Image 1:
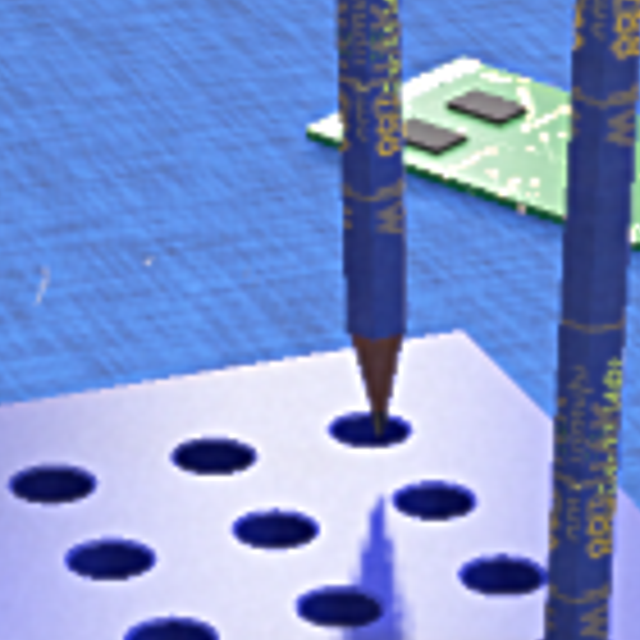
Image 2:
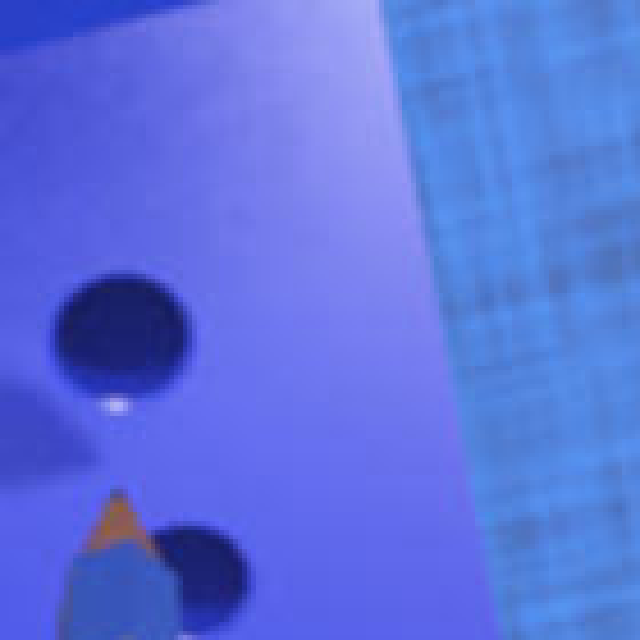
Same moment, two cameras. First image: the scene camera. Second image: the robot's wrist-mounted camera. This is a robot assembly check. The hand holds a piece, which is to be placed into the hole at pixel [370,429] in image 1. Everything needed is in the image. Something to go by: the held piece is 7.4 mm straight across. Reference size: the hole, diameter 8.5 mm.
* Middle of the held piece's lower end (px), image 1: (380, 434)
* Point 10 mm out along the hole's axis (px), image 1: (372, 348)
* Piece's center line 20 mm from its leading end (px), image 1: (375, 269)
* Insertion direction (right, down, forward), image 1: [-0.09, 0.93, 0.35]
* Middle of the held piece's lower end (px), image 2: (118, 492)
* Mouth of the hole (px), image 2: (121, 342)
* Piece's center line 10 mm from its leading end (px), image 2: (118, 566)
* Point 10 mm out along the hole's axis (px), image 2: (130, 408)
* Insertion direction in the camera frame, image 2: [-0.01, -0.49, 0.87]
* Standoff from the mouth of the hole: 3.7 mm
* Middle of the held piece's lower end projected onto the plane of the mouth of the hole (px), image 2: (115, 466)
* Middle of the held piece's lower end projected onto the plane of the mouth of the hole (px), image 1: (379, 465)

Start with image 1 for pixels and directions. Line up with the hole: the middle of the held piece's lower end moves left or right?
Left

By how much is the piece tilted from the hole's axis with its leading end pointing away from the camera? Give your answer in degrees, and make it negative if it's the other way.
1

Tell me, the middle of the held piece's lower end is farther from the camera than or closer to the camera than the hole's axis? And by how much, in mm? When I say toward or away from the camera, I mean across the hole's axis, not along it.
8.7 mm closer

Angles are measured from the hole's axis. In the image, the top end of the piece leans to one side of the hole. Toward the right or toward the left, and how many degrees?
Toward the left, 3°

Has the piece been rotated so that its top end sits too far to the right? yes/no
no
